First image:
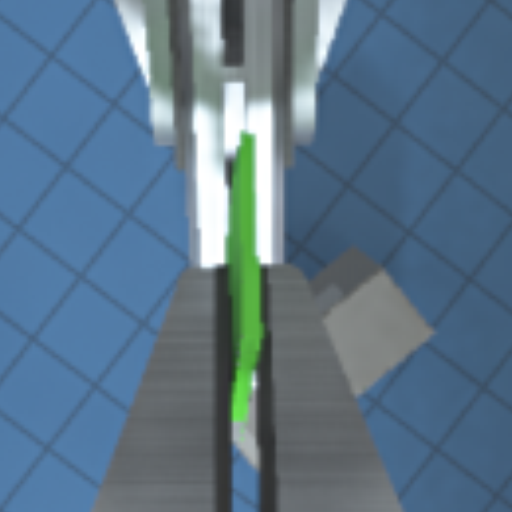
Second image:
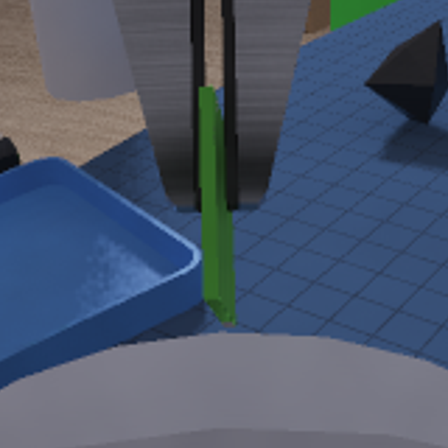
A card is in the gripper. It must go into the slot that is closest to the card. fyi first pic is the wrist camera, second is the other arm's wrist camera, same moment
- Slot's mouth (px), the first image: (235, 155)
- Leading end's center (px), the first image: (239, 188)
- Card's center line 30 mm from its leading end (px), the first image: (242, 378)
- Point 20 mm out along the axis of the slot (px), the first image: (237, 237)
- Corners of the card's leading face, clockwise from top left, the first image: (239, 129), (255, 130), (238, 241), (224, 241)
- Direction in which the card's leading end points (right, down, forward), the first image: [0.01, -0.73, 0.68]
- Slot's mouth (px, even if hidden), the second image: (227, 390)
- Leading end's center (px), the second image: (221, 314)
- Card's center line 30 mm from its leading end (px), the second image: (216, 128)
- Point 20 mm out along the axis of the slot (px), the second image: (221, 260)
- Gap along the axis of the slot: 12.0 mm
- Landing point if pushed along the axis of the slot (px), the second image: (224, 393)
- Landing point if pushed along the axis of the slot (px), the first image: (237, 141)

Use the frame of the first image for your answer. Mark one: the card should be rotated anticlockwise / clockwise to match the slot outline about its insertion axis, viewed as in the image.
anticlockwise

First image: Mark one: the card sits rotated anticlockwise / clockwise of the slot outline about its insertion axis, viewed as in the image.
clockwise

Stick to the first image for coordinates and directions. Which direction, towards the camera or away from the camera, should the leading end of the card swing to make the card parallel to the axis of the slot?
Away

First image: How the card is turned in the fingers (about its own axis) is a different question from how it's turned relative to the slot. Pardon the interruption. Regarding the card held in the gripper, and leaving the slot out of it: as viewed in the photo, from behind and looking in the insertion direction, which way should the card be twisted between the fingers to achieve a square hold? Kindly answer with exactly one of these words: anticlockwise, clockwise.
anticlockwise

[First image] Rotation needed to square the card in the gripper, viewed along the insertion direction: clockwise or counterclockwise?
Counterclockwise

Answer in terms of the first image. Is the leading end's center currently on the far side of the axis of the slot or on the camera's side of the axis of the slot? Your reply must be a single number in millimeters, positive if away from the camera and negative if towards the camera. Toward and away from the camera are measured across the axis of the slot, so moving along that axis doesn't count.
-2.4

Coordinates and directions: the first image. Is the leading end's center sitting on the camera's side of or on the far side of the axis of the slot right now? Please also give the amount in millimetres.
Camera's side, 2.4 mm

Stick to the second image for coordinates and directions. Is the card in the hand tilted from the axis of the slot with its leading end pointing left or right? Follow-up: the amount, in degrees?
Left, 1°

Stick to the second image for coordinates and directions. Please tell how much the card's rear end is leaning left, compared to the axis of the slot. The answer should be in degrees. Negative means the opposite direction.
-1
